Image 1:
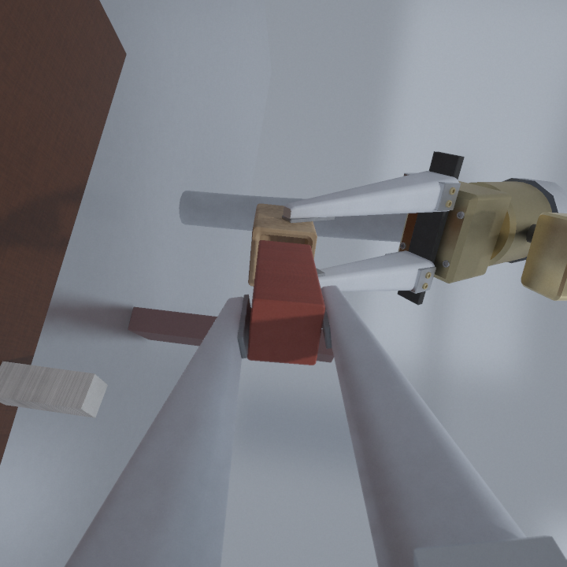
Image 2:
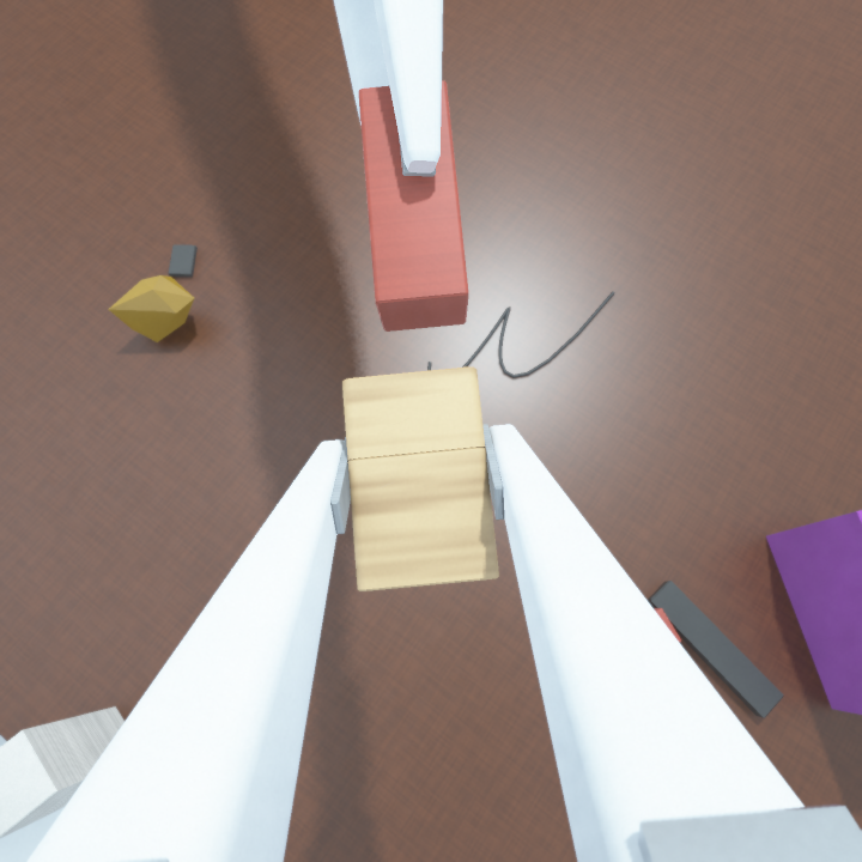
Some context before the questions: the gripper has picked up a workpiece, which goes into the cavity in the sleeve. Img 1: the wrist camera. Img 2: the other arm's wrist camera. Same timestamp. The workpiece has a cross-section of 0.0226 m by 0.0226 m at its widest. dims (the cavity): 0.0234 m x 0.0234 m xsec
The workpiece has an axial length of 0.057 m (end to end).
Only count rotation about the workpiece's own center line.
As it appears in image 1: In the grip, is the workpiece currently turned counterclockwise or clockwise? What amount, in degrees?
clockwise, 14°
